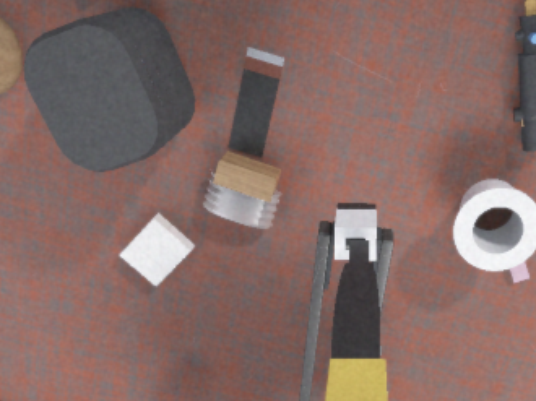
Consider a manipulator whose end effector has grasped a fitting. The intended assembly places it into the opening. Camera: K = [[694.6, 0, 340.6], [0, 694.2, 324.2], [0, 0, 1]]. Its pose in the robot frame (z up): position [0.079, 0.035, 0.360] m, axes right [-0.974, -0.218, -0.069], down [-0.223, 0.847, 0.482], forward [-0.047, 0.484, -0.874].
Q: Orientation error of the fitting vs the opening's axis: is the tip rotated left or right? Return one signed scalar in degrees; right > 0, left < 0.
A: -0.3
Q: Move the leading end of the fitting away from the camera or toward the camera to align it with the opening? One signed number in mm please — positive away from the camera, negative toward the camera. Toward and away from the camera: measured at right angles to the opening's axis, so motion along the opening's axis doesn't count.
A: 0.3
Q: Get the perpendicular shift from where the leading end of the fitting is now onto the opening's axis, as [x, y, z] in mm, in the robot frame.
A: [1.4, 0.6, 0.0]
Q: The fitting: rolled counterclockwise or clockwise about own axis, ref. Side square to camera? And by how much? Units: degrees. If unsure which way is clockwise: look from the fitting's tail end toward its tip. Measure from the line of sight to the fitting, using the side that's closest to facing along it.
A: Counterclockwise, 2.5°
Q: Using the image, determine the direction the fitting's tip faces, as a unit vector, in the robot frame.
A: [0.05, -0.10, -0.99]
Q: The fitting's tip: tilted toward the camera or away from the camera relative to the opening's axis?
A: Toward
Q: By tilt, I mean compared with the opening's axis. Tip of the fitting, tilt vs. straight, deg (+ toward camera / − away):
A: 6.0°
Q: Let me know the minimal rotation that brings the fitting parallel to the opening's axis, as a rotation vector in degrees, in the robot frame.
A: [6, 1, 0]
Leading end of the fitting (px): [359, 245]
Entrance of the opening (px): [355, 244]
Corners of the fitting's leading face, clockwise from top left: [349, 239], [369, 239], [369, 250], [350, 250]
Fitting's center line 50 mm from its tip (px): [357, 330]
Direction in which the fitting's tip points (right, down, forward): [0.04, -0.57, 0.82]
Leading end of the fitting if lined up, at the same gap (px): [355, 245]
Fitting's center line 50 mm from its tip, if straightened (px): [357, 314]
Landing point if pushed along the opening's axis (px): [359, 243]
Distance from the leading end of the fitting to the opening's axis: 1.6 mm
